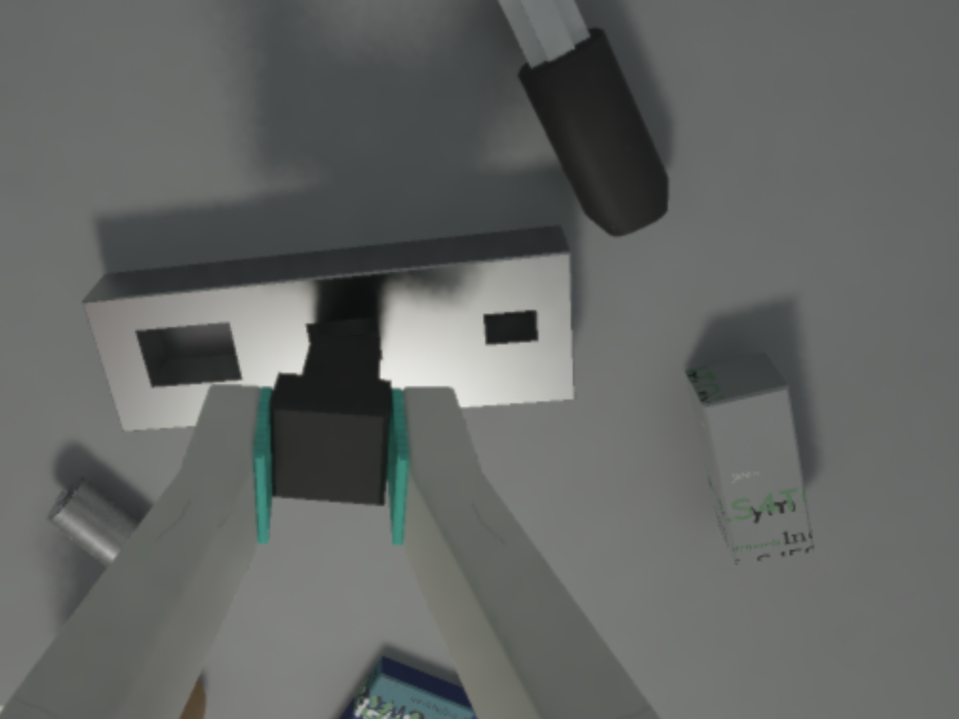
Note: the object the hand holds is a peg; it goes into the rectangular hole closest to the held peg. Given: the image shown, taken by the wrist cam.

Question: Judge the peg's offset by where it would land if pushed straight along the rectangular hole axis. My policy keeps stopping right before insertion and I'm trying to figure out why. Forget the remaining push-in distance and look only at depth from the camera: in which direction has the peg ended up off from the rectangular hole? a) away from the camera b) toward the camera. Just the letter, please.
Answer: a
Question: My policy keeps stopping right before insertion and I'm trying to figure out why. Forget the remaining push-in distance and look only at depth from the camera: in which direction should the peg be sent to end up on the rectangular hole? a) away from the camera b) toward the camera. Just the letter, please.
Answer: b
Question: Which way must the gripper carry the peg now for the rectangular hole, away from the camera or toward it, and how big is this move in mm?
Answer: Toward the camera, 3 mm.
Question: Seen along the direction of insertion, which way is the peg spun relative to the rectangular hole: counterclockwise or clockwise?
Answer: It's spun clockwise.
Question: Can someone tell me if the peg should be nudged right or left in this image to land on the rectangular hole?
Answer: It should be nudged left.
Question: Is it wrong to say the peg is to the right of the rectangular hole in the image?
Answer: No
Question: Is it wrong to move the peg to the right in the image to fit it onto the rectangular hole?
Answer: Yes
